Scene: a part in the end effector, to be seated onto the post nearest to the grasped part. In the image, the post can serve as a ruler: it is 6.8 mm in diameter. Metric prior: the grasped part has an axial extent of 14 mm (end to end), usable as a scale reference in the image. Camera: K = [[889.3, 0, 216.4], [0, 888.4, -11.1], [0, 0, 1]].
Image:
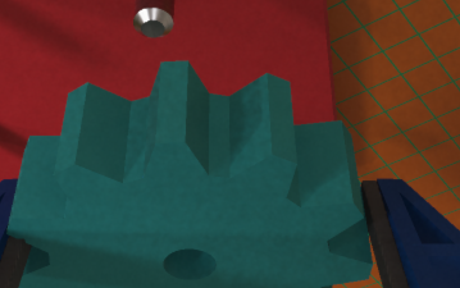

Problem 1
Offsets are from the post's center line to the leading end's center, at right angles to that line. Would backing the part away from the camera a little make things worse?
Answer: Yes
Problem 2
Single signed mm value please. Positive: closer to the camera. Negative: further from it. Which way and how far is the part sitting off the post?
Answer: -7.6
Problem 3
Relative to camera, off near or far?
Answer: Far
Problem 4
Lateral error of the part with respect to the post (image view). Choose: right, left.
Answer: Right
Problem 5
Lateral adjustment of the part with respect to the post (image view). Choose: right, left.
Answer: Left
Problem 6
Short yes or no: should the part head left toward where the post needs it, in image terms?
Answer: Yes
